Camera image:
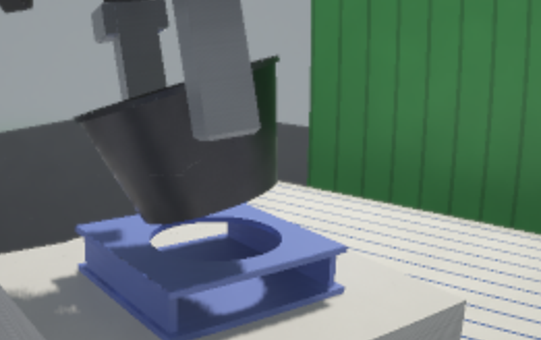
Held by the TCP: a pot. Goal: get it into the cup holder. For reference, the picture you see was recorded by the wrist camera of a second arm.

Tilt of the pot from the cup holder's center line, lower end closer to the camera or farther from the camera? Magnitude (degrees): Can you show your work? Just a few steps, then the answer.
If it were straight, the pot would be seen about 73° from end-on
It's seen about 79° from end-on
Its rear end leans 79 - 73 = 6° farther from the camera, so its lower end points closer to the camera
Answer: Closer, 6 deg
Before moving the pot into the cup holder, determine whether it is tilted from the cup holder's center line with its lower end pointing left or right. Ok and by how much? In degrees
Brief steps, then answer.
Lower end at (210,200)
30 mm back along its center line: (184,115)
If it were straight, that would be at (210,112)
The difference has a component of 26.0 px left
At about 3.01 px/mm, that's 26.0 / 3.01 = 8.6 mm
Its rear end leans asin(8.6 / 30) = 17° that way, so its lower end points right
Answer: Right, 17 deg
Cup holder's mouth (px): (215,236)
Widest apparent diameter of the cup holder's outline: 132 px
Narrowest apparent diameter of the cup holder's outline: 45 px
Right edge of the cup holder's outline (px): (281,236)
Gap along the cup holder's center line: 19.6 mm
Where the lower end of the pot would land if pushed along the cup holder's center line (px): (210,254)
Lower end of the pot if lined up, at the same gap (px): (216,185)
